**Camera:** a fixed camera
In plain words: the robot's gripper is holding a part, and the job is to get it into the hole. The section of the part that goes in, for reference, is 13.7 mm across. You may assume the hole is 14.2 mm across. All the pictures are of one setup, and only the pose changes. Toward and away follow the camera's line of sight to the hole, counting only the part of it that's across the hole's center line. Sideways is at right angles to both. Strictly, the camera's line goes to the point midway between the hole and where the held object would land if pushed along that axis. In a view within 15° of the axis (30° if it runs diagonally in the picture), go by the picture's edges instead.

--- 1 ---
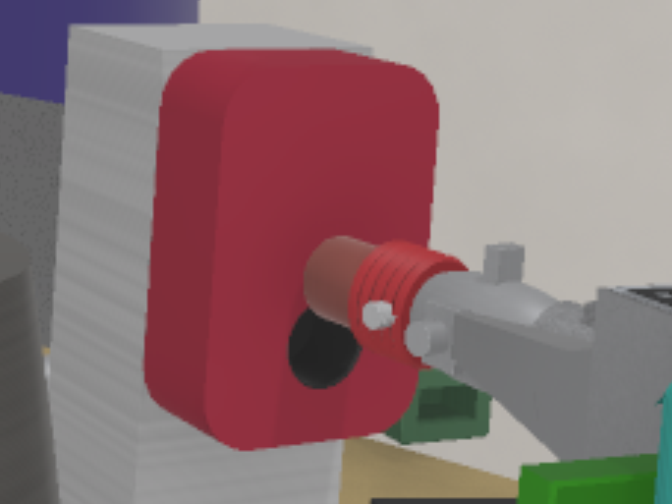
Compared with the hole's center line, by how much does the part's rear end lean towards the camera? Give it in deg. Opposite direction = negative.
-7
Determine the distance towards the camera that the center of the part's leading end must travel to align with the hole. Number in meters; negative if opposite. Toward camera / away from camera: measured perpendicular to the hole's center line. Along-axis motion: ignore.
-0.0048
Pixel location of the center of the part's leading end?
[332, 276]

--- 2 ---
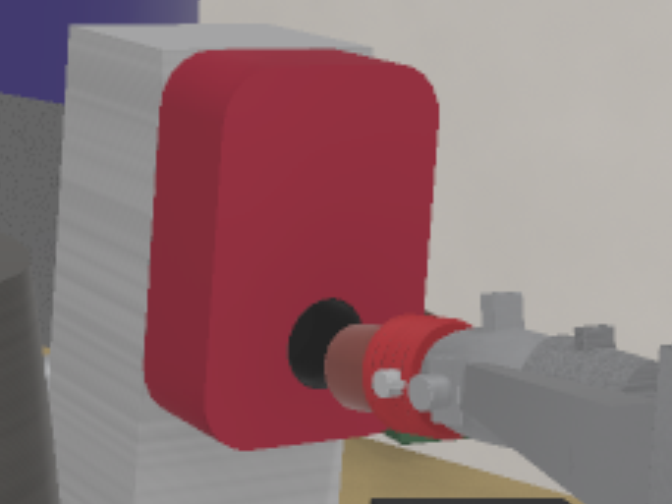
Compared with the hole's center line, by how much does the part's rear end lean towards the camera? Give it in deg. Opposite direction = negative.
5
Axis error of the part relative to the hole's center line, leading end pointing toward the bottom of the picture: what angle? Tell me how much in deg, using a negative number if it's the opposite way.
11
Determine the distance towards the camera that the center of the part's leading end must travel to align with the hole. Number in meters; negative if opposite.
0.0015
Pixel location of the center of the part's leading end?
[357, 366]

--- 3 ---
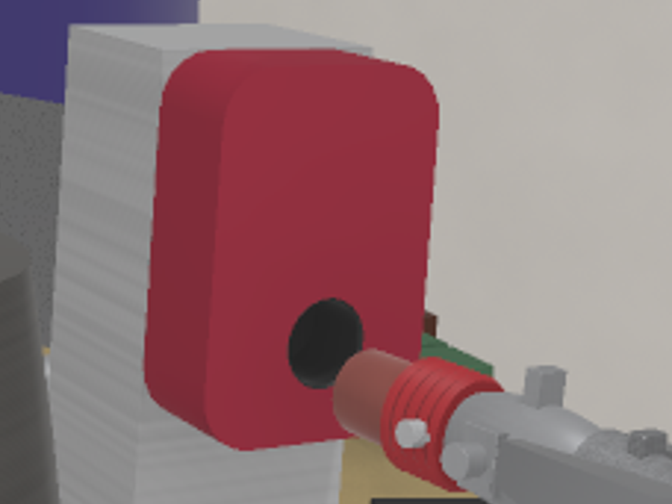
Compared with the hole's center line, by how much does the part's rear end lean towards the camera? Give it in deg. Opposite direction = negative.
-6
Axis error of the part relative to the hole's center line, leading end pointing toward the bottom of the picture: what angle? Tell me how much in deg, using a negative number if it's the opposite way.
3
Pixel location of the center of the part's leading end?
[362, 390]

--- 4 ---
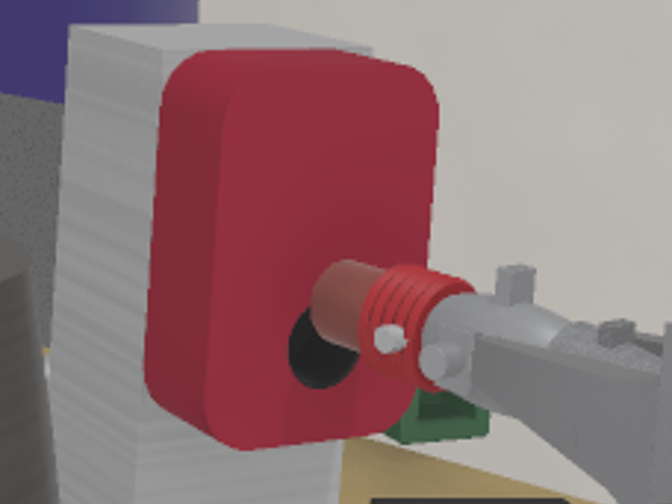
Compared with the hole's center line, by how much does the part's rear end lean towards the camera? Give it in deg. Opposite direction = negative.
-8
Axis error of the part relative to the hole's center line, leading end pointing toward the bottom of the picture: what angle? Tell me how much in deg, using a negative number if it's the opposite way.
4
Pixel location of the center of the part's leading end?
[338, 300]

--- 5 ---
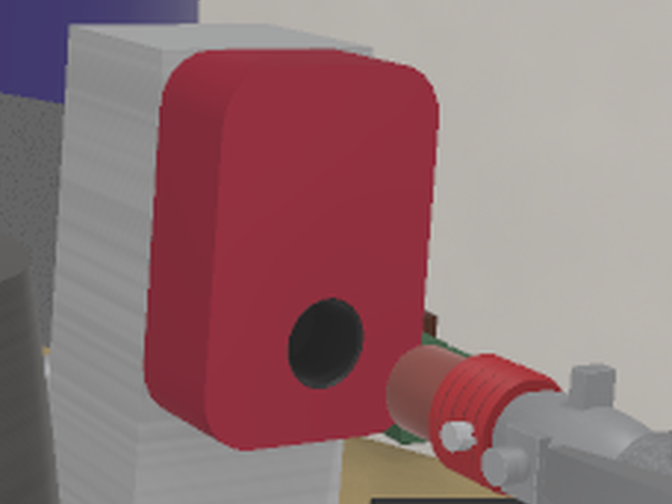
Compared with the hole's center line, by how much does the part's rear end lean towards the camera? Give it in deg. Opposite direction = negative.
0
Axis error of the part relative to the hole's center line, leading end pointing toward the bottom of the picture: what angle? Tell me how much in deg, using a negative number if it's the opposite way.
0
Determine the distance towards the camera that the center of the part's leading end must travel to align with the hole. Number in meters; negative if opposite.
0.0000
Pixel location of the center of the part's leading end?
[420, 387]

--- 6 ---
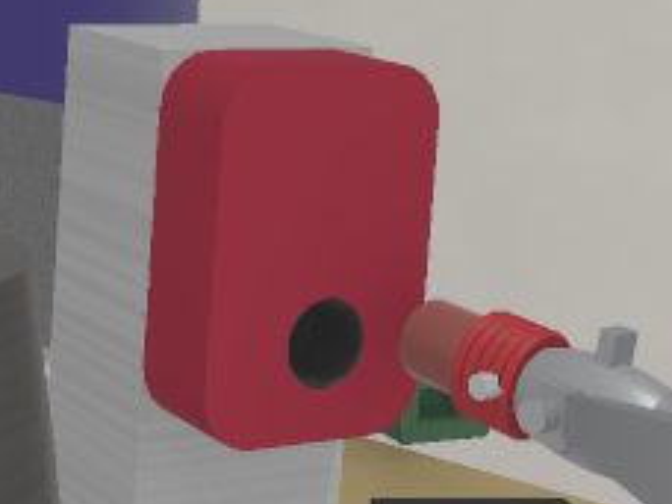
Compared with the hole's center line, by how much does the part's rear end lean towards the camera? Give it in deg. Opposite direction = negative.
-11
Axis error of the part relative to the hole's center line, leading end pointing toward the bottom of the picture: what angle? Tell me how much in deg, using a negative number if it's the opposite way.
0
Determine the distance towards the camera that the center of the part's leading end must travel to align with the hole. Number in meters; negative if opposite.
0.0142
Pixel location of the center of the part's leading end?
[426, 337]

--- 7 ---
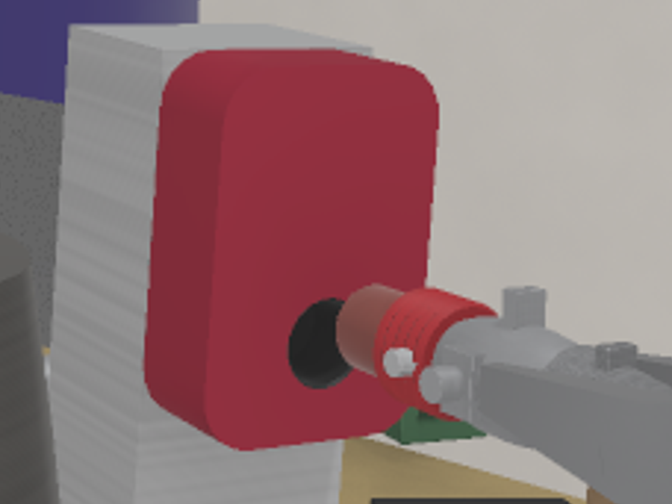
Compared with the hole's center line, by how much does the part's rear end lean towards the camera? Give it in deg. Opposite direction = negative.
2
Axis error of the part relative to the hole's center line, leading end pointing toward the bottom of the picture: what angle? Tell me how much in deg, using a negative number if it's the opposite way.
2
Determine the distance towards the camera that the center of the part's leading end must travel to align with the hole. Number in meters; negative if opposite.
-0.0025
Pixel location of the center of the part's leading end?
[369, 326]

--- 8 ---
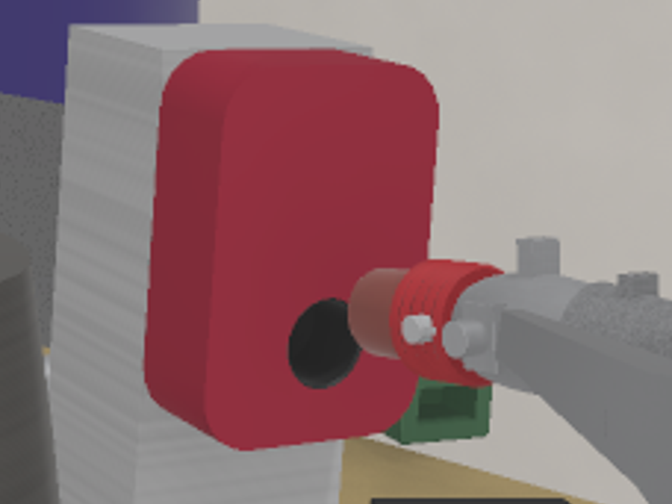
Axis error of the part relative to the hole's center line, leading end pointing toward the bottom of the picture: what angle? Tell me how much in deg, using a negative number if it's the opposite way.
10
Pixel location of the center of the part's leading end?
[380, 311]
